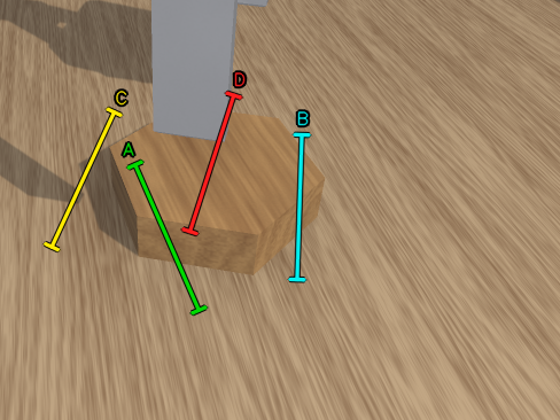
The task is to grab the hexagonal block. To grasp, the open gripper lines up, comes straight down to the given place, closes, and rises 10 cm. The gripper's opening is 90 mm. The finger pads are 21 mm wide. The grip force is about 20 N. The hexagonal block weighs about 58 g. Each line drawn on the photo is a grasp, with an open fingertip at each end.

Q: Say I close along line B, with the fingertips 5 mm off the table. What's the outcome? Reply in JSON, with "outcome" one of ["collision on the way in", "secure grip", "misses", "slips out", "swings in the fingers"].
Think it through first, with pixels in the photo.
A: Open fingertips: [297, 279] and [301, 134]
Way in: clear.
The fingers overlap it by 15 mm from their tips.
They meet a corner or a slope.
That's too steep for friction to hold.
Answer: {"outcome": "slips out"}
